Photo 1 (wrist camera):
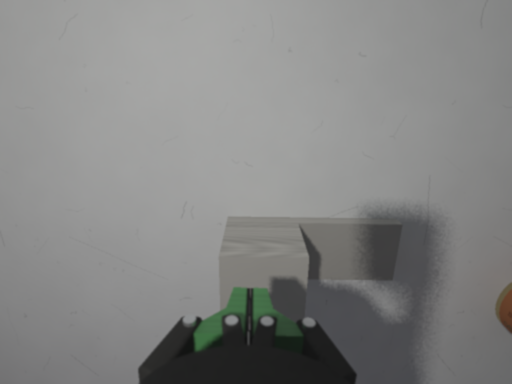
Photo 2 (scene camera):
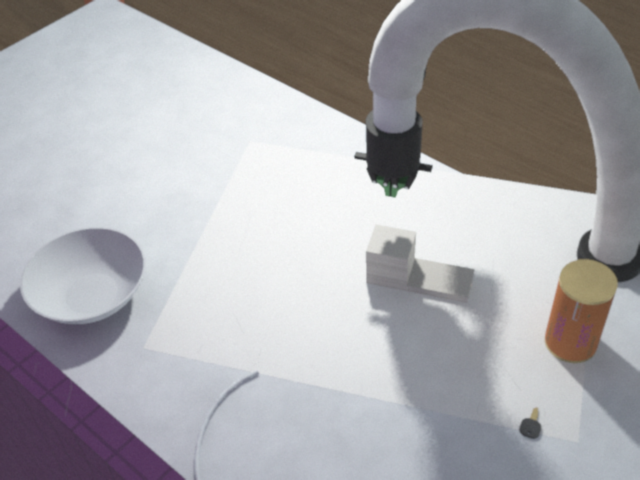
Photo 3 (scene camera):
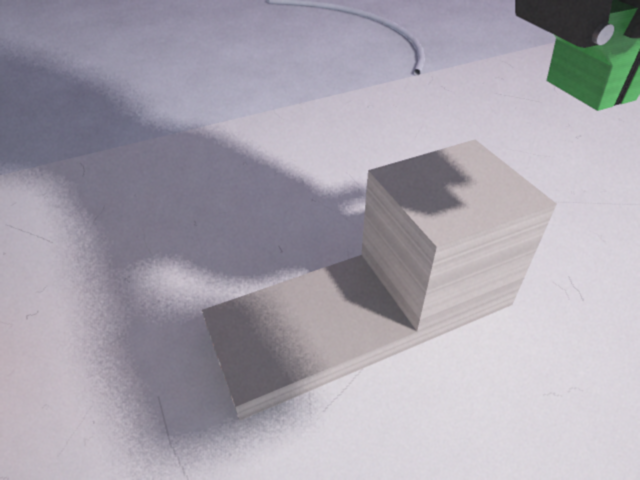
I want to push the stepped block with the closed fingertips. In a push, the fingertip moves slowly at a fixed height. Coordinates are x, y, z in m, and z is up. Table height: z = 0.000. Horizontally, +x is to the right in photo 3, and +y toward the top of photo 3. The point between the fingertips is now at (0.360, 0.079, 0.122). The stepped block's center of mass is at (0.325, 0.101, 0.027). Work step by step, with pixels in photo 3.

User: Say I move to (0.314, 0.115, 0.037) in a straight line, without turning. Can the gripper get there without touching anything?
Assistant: Path of the gripper's tip: (589, 90) to (390, 224)
Height above the table: 0.122 m to 0.037 m
After 0.070 m, a finger hits the stepped block at (447, 207).
Answer: No.
